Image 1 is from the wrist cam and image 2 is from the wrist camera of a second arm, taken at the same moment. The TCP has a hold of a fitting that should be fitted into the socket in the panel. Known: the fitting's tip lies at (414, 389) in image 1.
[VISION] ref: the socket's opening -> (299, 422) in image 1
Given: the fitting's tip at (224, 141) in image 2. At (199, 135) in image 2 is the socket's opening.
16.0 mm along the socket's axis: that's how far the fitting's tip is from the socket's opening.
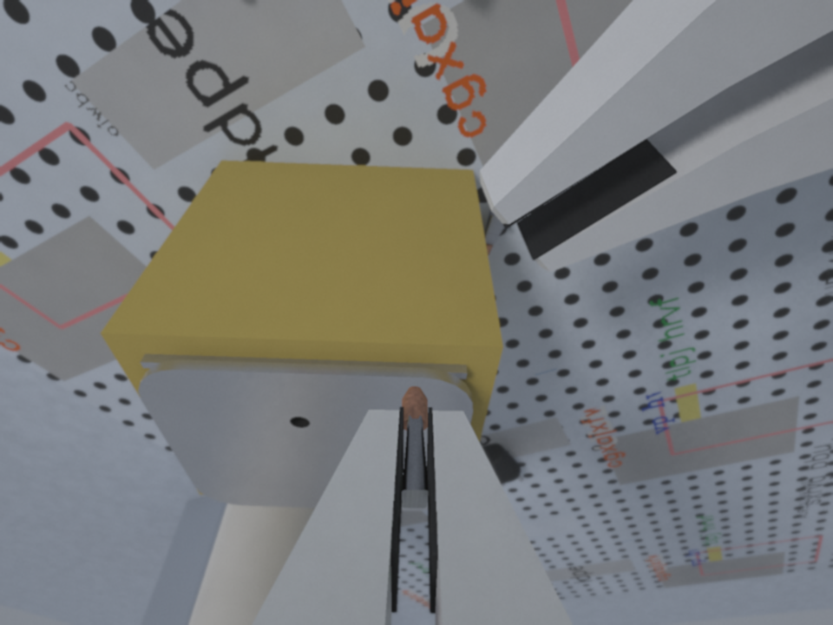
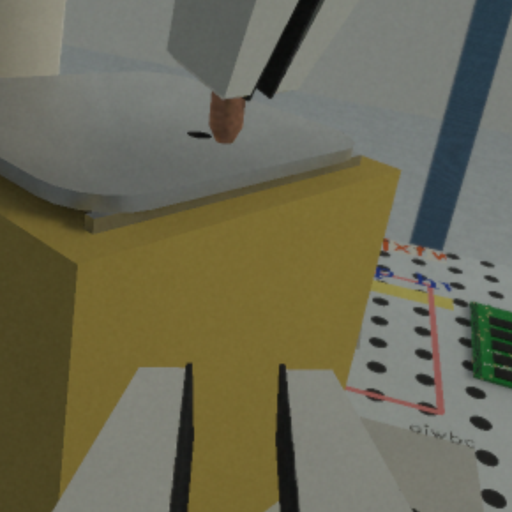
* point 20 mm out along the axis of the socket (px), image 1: (288, 475)
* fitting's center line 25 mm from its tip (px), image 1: (414, 480)
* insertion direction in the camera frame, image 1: [0.02, -0.68, 0.73]
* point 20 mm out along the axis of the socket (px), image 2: (209, 65)
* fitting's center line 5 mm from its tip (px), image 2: (226, 117)
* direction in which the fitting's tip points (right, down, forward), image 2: [-0.10, 0.93, 0.35]
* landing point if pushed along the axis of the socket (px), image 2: (212, 214)
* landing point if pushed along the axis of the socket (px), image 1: (415, 345)
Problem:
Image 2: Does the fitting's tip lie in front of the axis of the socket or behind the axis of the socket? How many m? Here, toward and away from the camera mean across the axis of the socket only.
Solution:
in front, 0.0581 m
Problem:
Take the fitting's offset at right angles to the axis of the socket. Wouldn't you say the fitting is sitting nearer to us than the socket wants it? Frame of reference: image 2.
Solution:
Yes
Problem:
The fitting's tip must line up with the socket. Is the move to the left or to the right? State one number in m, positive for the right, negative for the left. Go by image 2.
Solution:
-0.0060
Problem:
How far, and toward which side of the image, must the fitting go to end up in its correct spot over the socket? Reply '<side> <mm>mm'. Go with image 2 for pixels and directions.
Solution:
left 6.0mm
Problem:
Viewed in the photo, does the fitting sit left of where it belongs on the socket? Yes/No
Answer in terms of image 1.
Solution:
No
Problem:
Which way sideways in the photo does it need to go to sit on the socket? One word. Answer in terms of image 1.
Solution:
left
